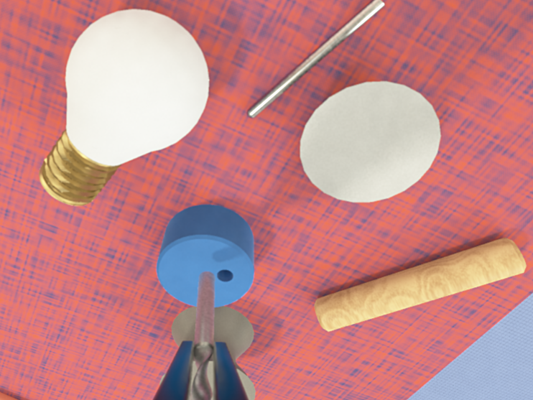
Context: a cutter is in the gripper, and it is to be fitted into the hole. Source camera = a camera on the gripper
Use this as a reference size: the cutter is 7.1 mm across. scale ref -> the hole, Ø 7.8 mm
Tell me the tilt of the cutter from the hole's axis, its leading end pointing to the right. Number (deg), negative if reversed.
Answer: -3
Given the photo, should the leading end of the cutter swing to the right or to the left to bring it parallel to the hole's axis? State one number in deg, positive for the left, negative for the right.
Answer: -3
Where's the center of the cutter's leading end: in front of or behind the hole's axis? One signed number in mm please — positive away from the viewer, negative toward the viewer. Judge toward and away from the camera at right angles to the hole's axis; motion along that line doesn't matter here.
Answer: -9
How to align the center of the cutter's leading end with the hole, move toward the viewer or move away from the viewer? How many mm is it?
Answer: Away, 9 mm
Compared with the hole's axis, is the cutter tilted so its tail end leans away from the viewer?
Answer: No
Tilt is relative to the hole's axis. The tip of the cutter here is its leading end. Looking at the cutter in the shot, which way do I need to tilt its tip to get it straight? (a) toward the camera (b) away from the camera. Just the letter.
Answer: a
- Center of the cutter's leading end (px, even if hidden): [206, 276]
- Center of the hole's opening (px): [225, 275]
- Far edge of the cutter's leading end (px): [206, 281]
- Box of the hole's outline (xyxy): [216, 269, 233, 281]
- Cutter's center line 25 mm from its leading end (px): [205, 320]
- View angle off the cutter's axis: 41°
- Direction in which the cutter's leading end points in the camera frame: [0.00, -0.44, 0.90]
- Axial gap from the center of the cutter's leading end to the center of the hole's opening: 11 mm
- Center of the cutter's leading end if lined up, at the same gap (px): [223, 293]
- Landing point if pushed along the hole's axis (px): [208, 259]
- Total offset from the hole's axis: 12 mm
